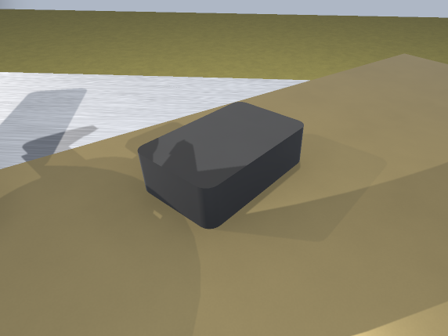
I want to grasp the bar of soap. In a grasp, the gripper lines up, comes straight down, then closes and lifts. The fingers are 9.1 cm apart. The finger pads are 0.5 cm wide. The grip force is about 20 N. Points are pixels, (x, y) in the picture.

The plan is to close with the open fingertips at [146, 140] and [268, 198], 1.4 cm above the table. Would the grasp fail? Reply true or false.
false
